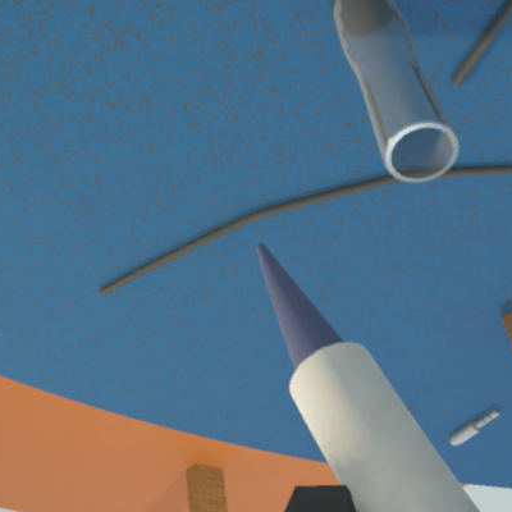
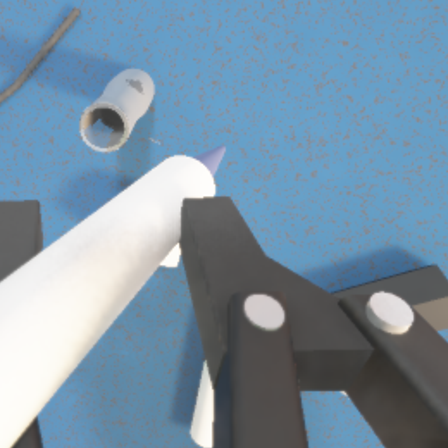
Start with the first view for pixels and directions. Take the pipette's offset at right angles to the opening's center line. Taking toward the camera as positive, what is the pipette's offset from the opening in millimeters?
-3 mm
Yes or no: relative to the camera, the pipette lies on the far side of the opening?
Yes
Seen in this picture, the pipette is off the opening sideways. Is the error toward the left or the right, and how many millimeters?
Toward the left, 33 mm
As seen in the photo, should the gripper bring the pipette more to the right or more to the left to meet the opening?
It should bring it more to the right.
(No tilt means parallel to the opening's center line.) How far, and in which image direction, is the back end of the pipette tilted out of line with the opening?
18° to the right
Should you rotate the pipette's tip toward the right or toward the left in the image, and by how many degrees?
Toward the right, 18°
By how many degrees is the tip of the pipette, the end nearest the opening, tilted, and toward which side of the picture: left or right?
18° to the left
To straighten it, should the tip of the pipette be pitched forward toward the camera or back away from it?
The tip should be pitched forward toward the camera.
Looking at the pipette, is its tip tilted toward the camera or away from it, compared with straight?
away
